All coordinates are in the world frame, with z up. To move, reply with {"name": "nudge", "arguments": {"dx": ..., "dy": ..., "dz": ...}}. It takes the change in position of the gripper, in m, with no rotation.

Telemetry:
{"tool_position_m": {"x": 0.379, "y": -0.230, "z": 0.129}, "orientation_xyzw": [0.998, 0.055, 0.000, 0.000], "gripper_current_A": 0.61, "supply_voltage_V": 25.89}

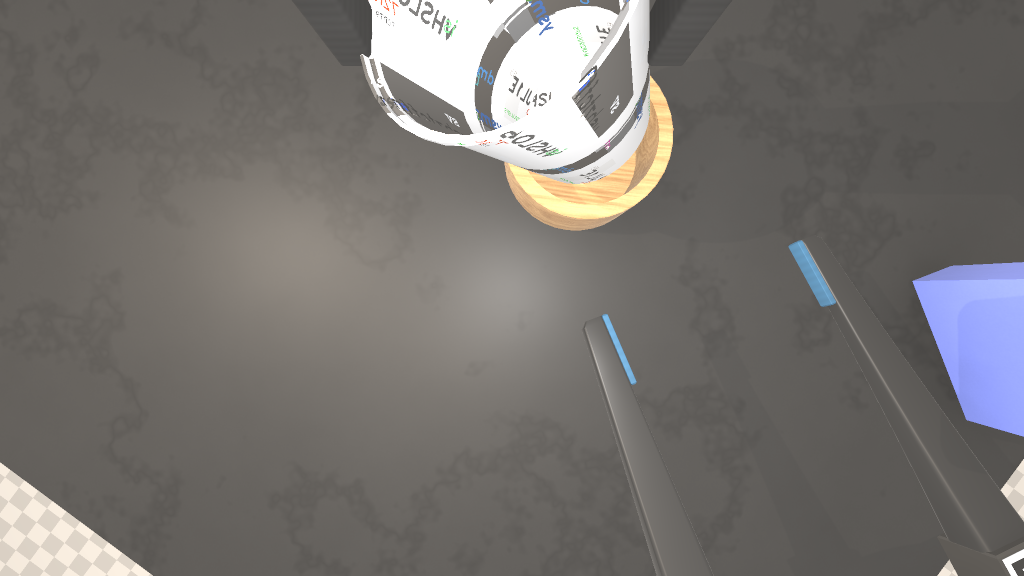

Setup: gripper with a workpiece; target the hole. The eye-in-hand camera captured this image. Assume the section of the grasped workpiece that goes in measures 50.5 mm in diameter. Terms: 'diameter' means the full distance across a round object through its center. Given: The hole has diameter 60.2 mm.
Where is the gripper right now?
{"x": 0.379, "y": -0.230, "z": 0.129}
